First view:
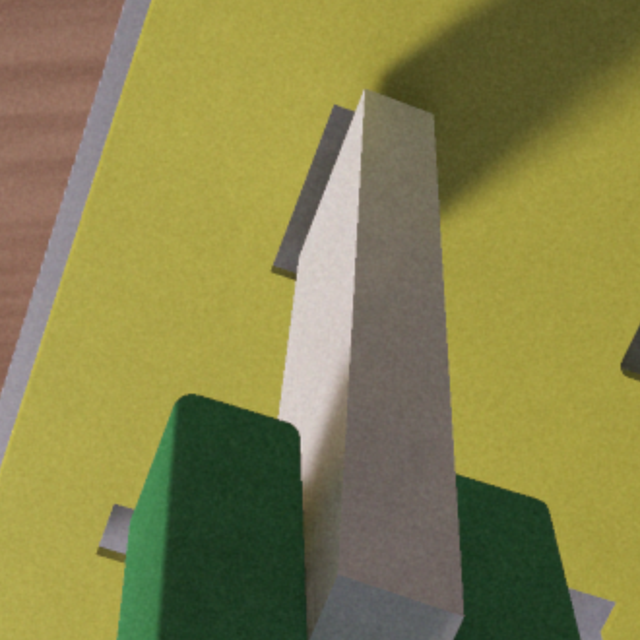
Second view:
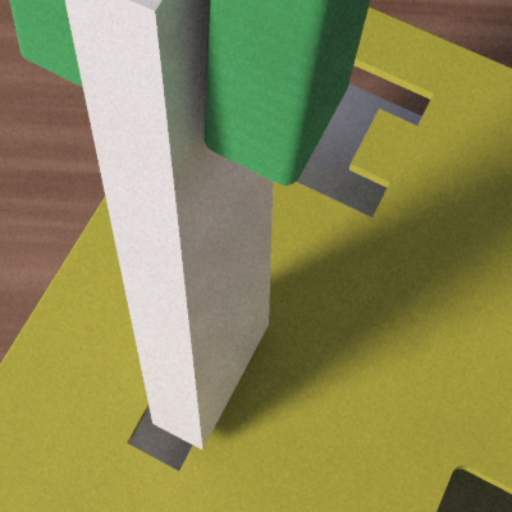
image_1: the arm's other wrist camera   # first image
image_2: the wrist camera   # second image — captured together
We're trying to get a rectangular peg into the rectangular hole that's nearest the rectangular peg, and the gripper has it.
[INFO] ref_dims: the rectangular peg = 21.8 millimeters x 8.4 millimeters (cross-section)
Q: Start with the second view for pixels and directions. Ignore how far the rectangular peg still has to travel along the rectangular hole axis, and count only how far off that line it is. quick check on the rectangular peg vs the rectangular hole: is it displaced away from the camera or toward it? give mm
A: away from the camera, 2 mm
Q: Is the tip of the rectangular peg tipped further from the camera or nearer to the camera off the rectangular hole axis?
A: Nearer
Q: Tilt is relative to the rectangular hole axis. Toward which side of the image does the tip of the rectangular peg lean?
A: Right
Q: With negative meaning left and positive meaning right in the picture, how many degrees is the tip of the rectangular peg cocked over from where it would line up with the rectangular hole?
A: 2°
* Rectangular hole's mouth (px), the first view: [336, 202]
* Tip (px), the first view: [365, 186]
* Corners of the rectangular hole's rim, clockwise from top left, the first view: [334, 104], [406, 129], [339, 295], [270, 272]
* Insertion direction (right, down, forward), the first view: [-0.02, -0.49, 0.87]
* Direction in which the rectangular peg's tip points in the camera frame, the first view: [0.02, -0.45, 0.89]
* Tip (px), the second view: [212, 372]
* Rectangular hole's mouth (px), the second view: [188, 390]
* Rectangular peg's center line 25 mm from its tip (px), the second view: [207, 308]
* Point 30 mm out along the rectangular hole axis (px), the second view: [186, 325]
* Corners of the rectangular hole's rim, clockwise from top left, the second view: [197, 315], [247, 340], [179, 471], [126, 442]
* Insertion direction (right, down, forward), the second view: [-0.02, 0.52, 0.85]
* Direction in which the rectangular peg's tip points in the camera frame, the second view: [0.02, 0.57, 0.82]
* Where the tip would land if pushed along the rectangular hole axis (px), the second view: [212, 376]
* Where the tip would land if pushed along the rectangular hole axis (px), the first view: [364, 180]
